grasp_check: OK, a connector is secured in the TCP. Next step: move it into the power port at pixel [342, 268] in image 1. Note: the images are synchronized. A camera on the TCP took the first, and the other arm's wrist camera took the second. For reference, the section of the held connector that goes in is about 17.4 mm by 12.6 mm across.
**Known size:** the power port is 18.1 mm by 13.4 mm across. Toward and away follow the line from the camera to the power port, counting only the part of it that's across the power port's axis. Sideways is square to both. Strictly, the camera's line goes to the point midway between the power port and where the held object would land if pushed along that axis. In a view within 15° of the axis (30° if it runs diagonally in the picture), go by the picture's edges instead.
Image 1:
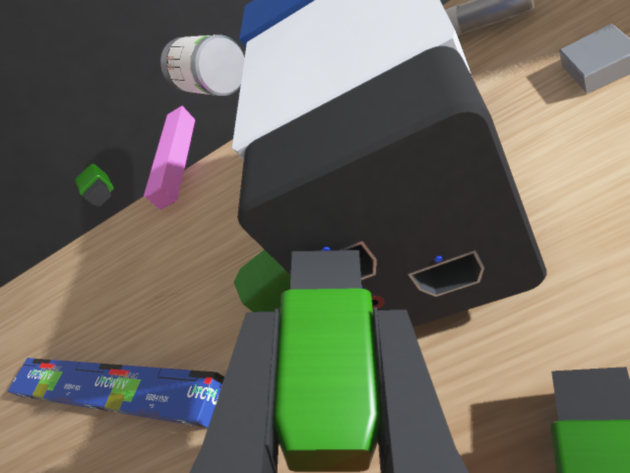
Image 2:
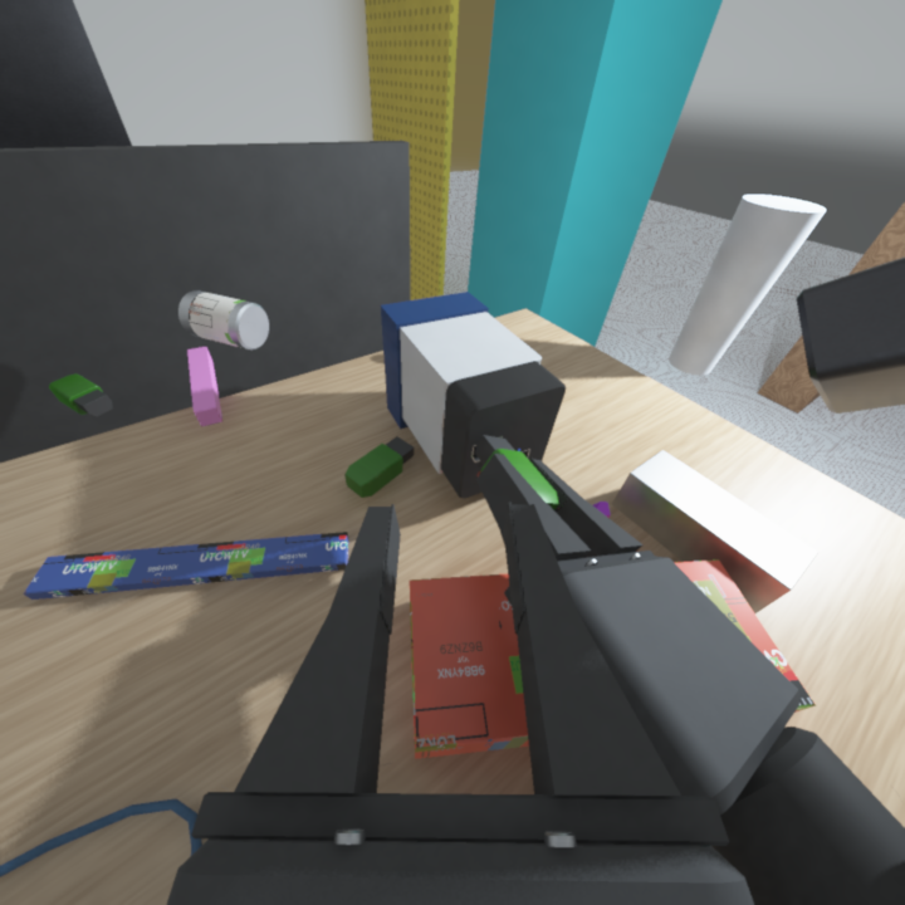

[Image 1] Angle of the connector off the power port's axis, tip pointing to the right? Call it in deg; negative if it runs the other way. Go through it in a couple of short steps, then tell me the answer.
Tip at [325, 265]
50 mm back along its center line: [328, 460]
If it were straight, that would be at [337, 461]
The difference has a component of 9.1 px to the left
At about 5.02 px/mm, that's 9.1 / 5.02 = 1.8 mm
Its back end leans asin(1.8 / 50) = 2° that way, so its tip points to the right
=> 2
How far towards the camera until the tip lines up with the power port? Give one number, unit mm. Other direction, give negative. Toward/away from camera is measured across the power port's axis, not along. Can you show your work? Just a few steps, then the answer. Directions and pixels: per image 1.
Image 1: tip at [325, 265], power port at [342, 268]
Image 2: tip at [488, 445], power port at [486, 450]
Let g be the gap along the axis, d the offset away from image 1's camera, and s the offset to the right in image 1
s ≈ -4.5 mm
In image 1 it looks -1.2 mm out along the axis: 0.78 g + 0.62 d + 0.01 s = -1.2
In image 2 it looks 2.4 mm across the axis (right is positive): -0.85 d + 0.52 s = 2.4
Solving: g = 3.0 mm, d = -5.6 mm
=> -5.6
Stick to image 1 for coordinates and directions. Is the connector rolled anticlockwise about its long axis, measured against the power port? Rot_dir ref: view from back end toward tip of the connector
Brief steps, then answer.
Across its tip, its midline runs from [293, 266] to [358, 265]
Matched to the power port, that would run from [298, 275] to [354, 255]
So it's rolled about 28° clockwise
=> No
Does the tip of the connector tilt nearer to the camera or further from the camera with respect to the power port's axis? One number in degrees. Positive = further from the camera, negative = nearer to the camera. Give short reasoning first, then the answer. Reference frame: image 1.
Tip at [325, 265]
50 mm back along its center line: [328, 460]
If it were straight, that would be at [337, 461]
The difference has a component of 0.5 px nearer to the camera
At about 1.67 px/mm, that's 0.5 / 1.67 = 0.3 mm
Its back end leans asin(0.3 / 50) = 0° that way
=> 0
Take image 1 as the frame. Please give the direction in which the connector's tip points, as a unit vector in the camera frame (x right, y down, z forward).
[0.01, -0.74, 0.68]
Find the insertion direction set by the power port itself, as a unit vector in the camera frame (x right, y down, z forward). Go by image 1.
[-0.03, -0.74, 0.68]
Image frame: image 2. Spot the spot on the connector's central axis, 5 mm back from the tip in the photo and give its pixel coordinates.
[493, 451]
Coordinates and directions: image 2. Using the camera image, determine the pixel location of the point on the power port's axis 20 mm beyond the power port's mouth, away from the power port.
[505, 474]
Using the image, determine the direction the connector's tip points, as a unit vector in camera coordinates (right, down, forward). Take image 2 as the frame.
[-0.42, -0.63, 0.65]
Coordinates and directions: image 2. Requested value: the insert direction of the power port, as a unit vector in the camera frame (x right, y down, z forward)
[-0.44, -0.64, 0.63]
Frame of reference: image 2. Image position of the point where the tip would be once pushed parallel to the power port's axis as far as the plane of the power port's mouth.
[485, 442]
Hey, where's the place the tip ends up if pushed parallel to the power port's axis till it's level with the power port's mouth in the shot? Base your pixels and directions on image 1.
[325, 257]
